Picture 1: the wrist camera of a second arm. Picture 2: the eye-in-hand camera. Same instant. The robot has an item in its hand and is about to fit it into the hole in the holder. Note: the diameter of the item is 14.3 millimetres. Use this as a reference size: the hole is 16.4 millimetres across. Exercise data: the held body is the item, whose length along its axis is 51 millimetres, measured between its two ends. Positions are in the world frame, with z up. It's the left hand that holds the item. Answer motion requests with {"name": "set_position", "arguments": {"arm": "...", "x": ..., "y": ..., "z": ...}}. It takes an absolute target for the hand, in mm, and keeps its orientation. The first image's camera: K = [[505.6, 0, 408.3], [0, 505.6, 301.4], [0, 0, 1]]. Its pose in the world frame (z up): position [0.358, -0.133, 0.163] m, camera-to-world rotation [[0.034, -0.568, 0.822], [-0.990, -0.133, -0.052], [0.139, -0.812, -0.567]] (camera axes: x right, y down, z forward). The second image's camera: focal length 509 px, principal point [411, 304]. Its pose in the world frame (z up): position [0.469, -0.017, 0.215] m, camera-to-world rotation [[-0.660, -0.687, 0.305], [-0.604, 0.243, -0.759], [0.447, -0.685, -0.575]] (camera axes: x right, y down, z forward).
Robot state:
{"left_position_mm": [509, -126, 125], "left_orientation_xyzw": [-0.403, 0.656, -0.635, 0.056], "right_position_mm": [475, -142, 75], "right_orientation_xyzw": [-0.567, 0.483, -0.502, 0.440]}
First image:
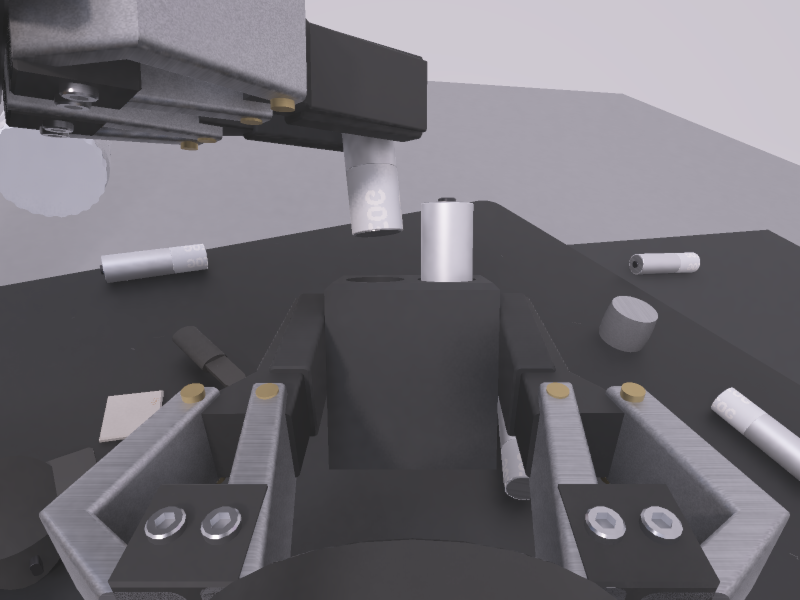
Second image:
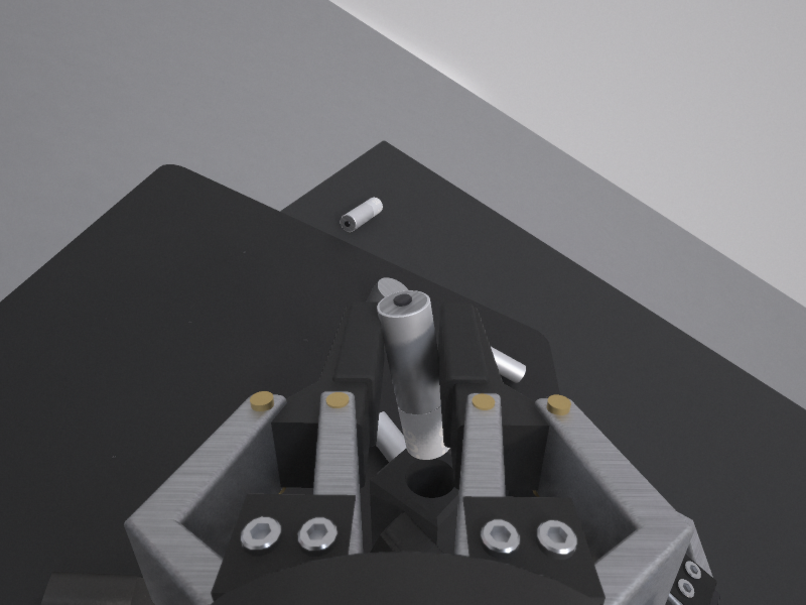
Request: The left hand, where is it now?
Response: [509, -126, 125]
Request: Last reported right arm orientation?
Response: [-0.567, 0.483, -0.502, 0.440]
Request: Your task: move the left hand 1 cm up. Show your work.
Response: Now at [509, -126, 125]
Move by [0, 0, 10]
x: 509 + 0 = 509
y: -126 + 0 = -126
z: 125 + 10 = 135
=> {"name": "set_position", "arguments": {"arm": "left", "x": 509, "y": -126, "z": 135}}
